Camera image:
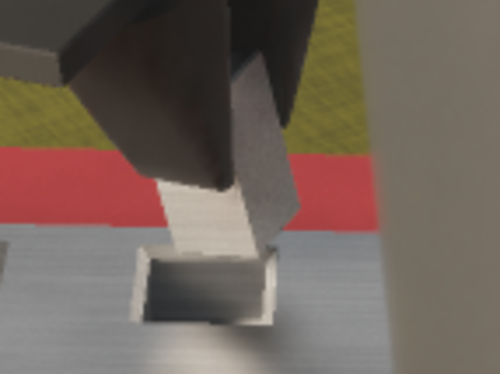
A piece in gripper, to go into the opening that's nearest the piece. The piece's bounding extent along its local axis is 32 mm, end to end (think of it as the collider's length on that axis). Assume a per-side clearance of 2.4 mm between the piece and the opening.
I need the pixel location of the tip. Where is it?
(239, 233)
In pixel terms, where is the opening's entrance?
(204, 284)
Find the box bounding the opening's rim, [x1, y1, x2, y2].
[140, 250, 267, 319]
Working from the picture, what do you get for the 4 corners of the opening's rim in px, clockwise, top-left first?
(149, 250), (267, 252), (261, 319), (140, 316)
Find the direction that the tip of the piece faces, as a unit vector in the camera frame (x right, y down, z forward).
[0.22, 0.75, 0.62]
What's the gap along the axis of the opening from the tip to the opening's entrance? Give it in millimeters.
9.6 mm
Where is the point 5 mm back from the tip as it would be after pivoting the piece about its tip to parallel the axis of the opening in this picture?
(239, 209)
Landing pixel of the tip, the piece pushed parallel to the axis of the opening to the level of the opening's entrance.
(240, 278)
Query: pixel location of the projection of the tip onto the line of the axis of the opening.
(203, 238)
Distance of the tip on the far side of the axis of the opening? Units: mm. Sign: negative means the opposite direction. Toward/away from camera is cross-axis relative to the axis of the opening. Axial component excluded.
1.7
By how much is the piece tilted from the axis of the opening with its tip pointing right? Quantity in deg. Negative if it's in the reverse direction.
13
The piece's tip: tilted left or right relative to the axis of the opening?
Right
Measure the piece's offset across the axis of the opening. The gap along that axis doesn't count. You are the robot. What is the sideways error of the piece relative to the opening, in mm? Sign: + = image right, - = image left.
+6.5 mm
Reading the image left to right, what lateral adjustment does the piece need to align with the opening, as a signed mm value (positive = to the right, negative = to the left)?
-6.5 mm
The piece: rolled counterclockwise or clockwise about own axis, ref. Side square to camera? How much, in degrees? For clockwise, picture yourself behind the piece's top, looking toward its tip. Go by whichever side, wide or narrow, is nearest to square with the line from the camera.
35° clockwise
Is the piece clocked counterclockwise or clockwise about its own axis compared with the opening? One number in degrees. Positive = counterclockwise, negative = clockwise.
-25
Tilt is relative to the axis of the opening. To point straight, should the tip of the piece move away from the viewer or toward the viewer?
away
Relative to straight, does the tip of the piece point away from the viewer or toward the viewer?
toward
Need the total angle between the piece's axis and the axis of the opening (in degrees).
14
